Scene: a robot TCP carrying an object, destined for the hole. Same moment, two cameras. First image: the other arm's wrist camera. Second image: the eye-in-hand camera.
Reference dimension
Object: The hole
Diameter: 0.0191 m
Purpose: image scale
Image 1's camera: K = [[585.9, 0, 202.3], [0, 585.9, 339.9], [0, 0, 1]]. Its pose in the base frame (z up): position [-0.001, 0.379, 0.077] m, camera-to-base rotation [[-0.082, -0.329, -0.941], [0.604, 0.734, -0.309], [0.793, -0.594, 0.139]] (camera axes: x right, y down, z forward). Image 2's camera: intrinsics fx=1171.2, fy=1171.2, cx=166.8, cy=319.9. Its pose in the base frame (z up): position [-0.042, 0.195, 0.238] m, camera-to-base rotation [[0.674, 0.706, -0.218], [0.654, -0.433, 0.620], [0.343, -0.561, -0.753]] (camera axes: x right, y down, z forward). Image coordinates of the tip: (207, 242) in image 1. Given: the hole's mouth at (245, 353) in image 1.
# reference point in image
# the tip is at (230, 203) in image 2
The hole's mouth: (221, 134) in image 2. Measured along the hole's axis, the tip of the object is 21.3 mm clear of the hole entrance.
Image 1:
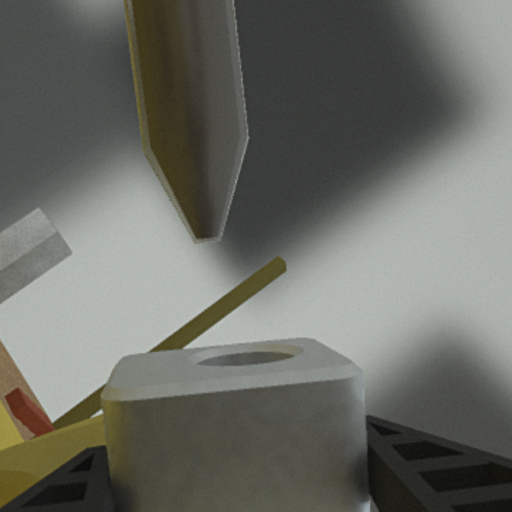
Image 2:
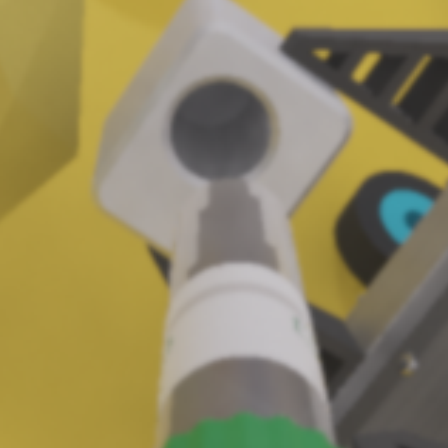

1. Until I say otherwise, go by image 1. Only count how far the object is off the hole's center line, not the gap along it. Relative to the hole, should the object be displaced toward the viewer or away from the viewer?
Away from the viewer

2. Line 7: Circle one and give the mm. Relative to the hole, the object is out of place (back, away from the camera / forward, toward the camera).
Forward, toward the camera, 5 mm

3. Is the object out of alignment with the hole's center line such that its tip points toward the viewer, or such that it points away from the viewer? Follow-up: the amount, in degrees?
toward, 1°

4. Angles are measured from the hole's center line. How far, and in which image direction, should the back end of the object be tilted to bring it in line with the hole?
2° to the right

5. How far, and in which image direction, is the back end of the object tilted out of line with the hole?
2° to the left

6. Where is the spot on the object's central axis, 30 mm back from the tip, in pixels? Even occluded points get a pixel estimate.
(186, 64)

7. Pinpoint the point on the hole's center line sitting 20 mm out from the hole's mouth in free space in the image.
(236, 247)

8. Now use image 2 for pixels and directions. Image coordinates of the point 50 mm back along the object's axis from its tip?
(236, 313)

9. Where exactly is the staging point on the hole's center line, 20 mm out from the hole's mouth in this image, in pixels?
(227, 160)

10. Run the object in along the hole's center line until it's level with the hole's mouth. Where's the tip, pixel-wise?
(223, 172)

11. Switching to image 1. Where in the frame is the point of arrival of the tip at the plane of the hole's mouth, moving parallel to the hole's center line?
(217, 361)

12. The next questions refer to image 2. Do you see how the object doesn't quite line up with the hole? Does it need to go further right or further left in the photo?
It needs to go further left.
